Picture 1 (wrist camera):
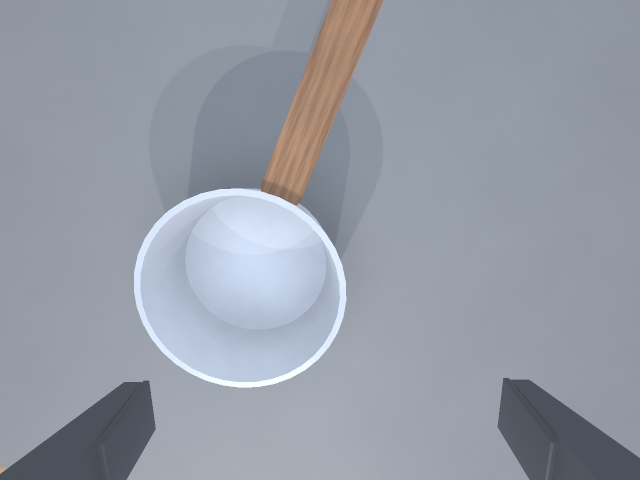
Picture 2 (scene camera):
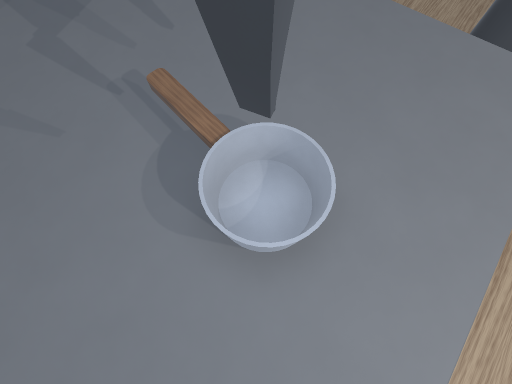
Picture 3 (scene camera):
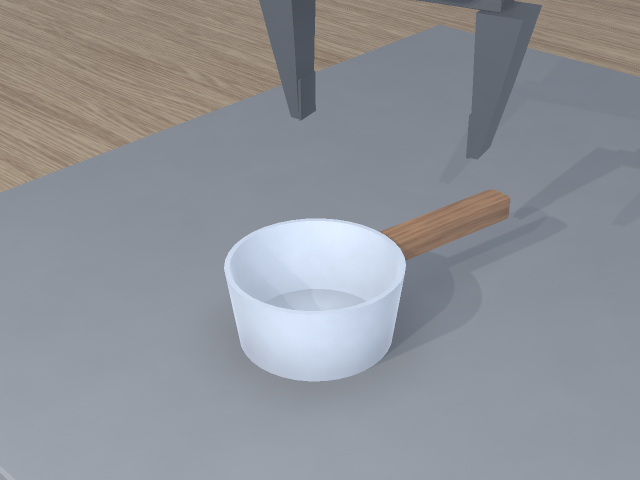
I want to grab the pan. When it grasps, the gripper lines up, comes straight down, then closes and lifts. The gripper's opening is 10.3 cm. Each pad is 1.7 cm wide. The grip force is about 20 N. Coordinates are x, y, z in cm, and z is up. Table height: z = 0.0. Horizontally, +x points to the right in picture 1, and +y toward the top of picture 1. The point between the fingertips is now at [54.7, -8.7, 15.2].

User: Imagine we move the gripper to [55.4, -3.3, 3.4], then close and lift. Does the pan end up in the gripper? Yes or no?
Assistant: No

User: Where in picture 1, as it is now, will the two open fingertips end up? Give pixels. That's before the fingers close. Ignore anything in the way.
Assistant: [244, 181] and [430, 178]

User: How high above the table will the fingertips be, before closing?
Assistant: 3.4 cm

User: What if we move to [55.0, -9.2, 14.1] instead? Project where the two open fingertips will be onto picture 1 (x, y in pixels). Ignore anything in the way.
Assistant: [177, 396] and [492, 394]

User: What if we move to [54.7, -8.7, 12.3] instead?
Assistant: [185, 353] and [465, 351]

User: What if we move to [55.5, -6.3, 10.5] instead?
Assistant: [216, 274] and [475, 272]

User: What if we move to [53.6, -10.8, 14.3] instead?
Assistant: [139, 440] and [448, 438]

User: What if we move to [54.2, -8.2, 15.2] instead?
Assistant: [133, 390] and [483, 388]

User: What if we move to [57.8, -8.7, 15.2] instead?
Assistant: [258, 405] and [606, 402]

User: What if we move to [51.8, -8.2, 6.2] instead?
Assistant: [169, 281] and [367, 279]
